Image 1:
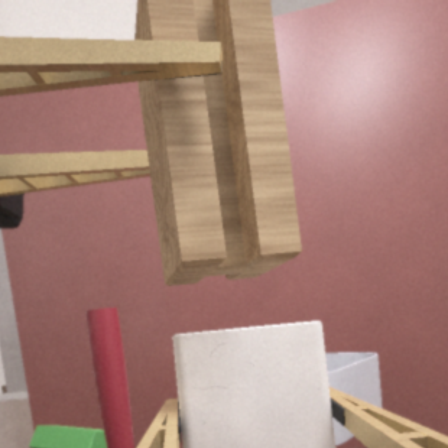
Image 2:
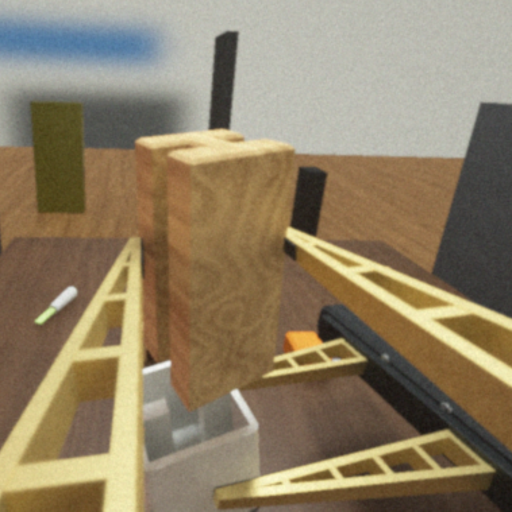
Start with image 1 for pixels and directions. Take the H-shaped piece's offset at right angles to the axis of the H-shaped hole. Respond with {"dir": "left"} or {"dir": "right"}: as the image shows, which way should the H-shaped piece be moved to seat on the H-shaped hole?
{"dir": "right"}

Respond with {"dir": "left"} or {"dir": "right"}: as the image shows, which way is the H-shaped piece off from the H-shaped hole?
{"dir": "left"}

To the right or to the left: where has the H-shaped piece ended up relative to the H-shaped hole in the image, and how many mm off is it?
To the left, 2 mm

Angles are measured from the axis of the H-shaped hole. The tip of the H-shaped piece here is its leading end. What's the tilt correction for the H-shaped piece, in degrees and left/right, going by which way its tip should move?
2° left

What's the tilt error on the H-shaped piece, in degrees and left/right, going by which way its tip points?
2° right

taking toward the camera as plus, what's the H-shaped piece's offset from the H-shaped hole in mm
+10 mm

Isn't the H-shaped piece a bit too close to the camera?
Yes

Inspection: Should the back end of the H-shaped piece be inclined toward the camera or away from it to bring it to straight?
The back end should be inclined 5° away from the camera.

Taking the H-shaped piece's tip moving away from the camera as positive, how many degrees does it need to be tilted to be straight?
-5°

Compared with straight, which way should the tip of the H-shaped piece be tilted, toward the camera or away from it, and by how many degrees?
Toward the camera, 5°
